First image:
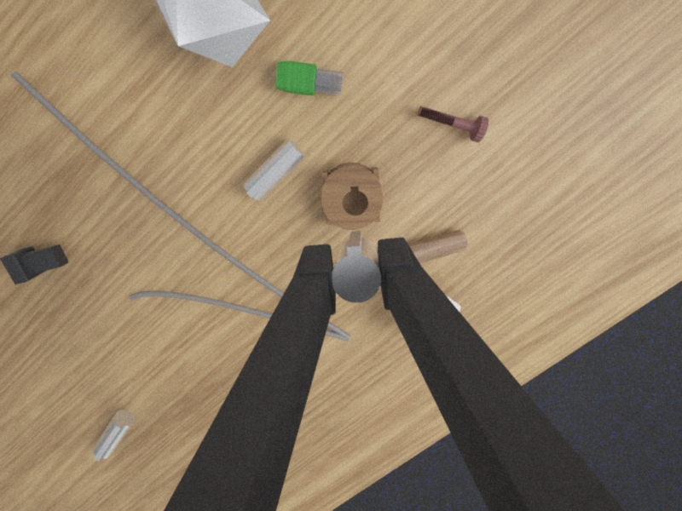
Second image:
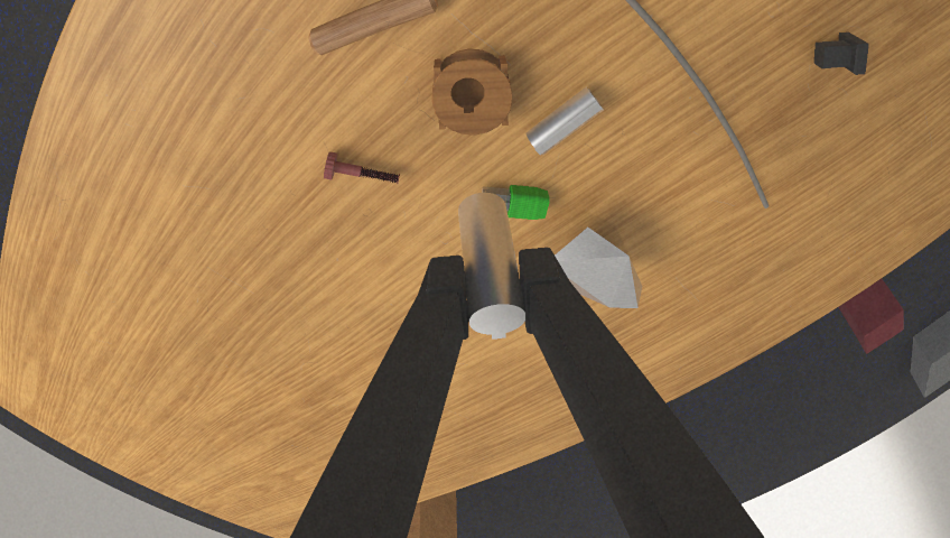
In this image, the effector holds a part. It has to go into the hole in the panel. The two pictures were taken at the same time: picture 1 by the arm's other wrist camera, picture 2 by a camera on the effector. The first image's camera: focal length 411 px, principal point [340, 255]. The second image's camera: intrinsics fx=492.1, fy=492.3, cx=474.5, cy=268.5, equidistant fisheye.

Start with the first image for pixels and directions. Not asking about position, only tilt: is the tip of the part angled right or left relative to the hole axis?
Right

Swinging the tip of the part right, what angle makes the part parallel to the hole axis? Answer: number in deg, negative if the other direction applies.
-3.3

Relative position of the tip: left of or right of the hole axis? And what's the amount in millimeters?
Left, 2.0 mm

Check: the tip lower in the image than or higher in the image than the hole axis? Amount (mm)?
0.0 mm

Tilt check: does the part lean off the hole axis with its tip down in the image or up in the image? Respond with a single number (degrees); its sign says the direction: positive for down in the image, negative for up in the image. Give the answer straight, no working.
9.8

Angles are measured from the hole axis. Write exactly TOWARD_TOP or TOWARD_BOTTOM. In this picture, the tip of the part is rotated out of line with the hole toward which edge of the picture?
TOWARD_BOTTOM
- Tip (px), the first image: [358, 255]
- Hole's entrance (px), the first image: [355, 203]
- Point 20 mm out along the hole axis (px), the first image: [356, 211]
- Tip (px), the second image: [482, 209]
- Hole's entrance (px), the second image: [467, 93]
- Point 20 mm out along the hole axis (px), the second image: [469, 111]
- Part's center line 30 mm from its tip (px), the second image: [494, 292]
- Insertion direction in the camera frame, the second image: [-0.04, -0.68, 0.73]
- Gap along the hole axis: 90.7 mm
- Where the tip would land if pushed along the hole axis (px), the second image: [472, 93]
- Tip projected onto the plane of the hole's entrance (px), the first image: [351, 203]

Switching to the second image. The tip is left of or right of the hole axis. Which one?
Right

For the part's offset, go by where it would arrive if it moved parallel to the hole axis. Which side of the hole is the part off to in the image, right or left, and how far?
Right, 2.0 mm
